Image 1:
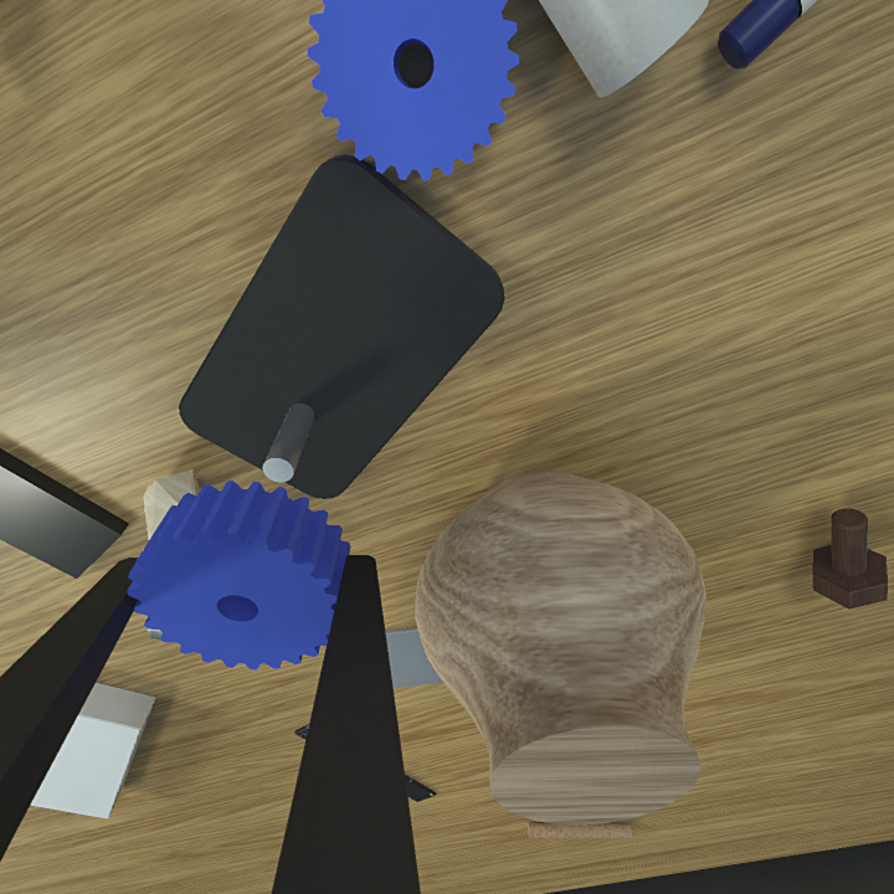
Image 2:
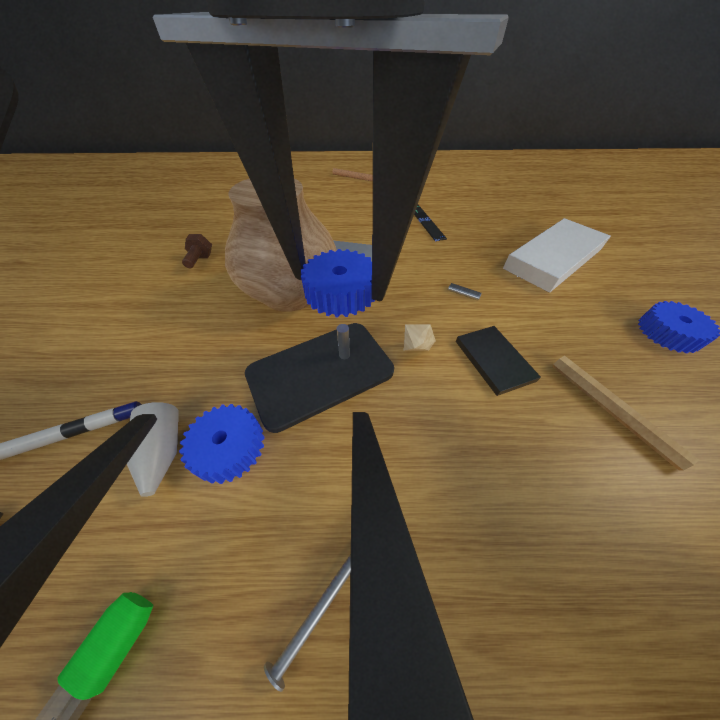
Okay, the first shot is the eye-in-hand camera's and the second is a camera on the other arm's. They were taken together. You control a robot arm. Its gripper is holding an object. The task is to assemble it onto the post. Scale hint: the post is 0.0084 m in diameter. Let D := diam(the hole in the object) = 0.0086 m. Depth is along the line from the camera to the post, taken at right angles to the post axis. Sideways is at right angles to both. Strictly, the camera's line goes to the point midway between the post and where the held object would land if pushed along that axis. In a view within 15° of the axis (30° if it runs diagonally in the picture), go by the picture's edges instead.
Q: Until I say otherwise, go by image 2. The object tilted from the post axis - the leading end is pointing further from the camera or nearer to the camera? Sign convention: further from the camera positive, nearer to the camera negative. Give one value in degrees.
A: 0.0

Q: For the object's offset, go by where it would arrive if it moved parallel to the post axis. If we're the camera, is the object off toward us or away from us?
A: away from us

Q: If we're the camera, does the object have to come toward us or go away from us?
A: toward us
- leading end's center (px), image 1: [258, 554]
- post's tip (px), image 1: [278, 470]
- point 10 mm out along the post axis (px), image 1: [268, 493]
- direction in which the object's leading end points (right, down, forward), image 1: [-0.01, -0.57, 0.82]
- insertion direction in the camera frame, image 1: [-0.01, -0.57, 0.82]
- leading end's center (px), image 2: [341, 292]
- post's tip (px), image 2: [342, 328]
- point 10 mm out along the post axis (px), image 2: [341, 317]
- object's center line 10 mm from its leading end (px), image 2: [340, 278]
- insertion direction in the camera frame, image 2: [0.01, 0.62, 0.79]
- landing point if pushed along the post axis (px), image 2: [343, 323]
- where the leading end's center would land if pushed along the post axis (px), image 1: [286, 482]

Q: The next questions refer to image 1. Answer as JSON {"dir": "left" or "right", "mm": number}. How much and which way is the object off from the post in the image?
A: {"dir": "right", "mm": 3.3}
